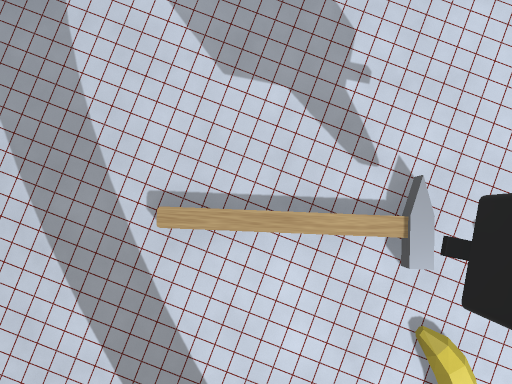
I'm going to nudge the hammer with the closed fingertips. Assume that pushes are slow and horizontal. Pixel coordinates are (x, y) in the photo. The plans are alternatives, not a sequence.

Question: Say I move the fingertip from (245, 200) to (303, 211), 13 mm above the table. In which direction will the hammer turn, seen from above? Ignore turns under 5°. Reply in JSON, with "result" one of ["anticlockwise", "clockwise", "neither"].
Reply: {"result": "neither"}

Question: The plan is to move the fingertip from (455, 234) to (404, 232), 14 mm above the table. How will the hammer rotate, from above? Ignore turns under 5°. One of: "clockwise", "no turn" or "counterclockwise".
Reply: no turn

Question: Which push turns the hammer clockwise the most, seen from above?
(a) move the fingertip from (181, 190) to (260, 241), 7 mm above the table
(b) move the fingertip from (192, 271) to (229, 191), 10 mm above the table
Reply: (b)
